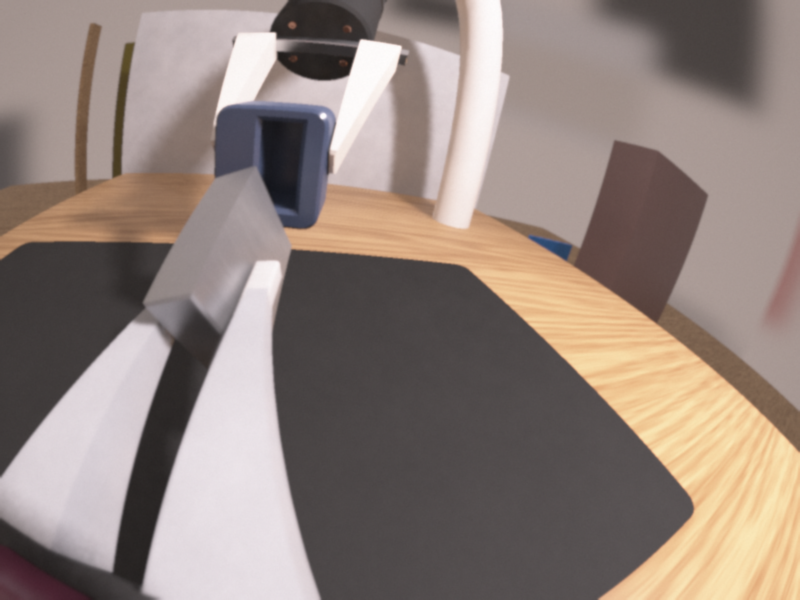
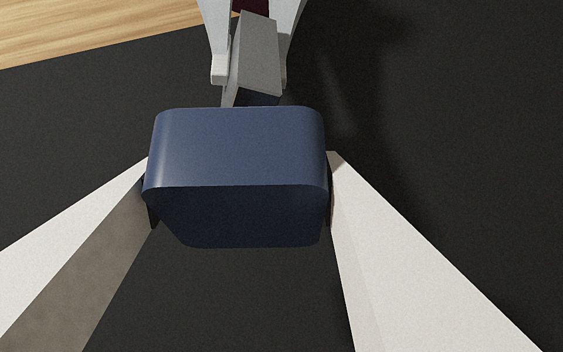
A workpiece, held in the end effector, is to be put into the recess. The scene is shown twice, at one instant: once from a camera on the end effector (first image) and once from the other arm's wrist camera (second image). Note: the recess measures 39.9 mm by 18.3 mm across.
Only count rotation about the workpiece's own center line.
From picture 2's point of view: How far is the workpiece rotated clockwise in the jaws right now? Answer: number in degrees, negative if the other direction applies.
13
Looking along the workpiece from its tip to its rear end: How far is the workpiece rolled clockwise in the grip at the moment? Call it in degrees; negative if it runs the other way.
13
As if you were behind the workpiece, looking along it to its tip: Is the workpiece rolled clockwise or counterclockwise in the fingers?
counterclockwise
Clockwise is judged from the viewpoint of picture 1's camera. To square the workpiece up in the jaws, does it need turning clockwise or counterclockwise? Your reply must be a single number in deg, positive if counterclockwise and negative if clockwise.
-13
